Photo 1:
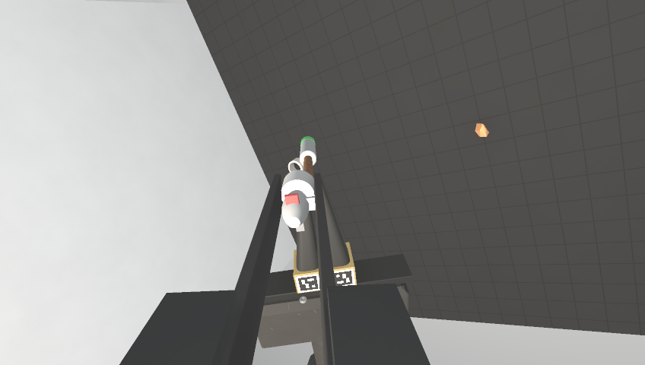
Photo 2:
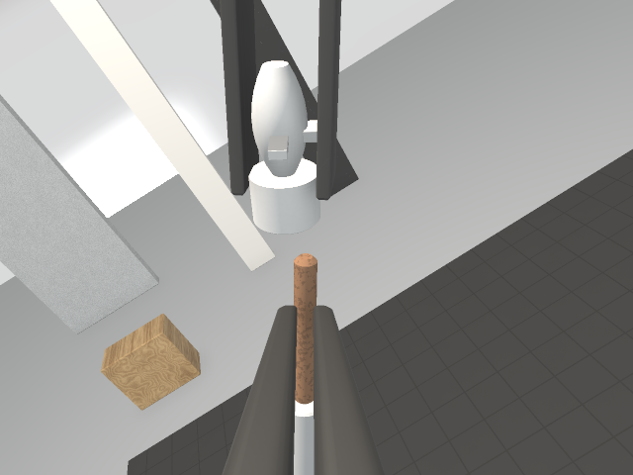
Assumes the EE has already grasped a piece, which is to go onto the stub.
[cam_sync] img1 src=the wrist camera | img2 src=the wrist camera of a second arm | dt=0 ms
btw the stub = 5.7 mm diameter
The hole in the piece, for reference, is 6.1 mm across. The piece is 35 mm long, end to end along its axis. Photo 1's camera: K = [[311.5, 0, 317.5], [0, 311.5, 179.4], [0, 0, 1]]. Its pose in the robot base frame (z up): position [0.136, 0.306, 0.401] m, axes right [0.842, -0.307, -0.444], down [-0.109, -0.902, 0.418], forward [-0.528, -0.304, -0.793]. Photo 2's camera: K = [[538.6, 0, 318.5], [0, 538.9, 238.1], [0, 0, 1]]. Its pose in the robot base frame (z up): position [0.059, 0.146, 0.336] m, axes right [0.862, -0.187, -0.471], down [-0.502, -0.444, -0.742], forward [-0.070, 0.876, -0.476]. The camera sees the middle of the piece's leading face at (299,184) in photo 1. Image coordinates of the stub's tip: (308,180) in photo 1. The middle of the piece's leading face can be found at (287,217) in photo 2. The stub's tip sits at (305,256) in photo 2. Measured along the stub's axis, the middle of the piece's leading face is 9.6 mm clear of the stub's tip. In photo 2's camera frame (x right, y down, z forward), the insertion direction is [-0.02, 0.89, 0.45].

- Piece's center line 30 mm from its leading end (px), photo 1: (294,215)
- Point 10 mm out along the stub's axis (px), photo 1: (308,186)
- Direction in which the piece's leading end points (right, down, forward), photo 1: [0.01, -0.42, 0.91]
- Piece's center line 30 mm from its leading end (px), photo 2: (277,90)
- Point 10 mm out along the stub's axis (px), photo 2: (305,218)
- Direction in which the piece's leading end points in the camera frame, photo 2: [0.03, 0.84, 0.54]
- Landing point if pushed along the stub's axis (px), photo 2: (287,253)
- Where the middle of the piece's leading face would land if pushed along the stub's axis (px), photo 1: (299,178)

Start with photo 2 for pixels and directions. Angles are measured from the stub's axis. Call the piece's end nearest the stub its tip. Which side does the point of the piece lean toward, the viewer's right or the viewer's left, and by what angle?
The viewer's right, 3°

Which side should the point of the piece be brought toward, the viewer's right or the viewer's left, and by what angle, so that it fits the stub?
The viewer's left, 3°

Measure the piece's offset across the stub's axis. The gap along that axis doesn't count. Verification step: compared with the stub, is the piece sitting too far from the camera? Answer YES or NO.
YES

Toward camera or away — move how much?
1.7 mm toward the camera.

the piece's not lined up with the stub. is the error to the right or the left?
to the left

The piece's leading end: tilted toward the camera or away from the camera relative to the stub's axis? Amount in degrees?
Away, 6°

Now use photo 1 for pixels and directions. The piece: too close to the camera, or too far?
Too close

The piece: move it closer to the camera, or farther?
Farther

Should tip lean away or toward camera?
away

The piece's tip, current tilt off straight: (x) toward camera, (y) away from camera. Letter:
x
